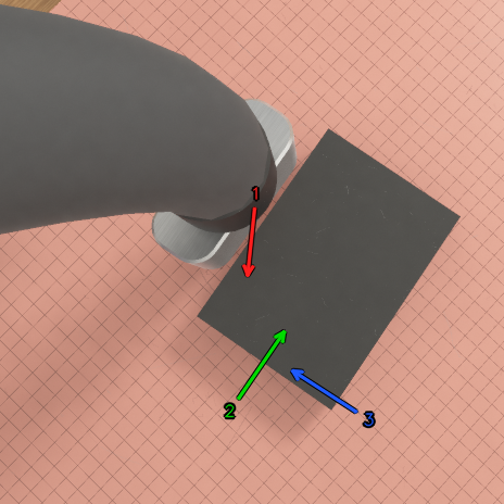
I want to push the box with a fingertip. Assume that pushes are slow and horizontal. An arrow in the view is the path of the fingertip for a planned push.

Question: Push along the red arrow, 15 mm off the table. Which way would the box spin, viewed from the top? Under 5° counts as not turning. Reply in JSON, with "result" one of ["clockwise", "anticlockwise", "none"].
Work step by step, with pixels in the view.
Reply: The push goes from (254, 208) to (247, 274).
In the view, it goes mostly down.
The center of mass is at (329, 267).
The push's line passes left of the center of mass.
Pushing down, left of the center of mass, turns it counterclockwise.
Answer: {"result": "anticlockwise"}
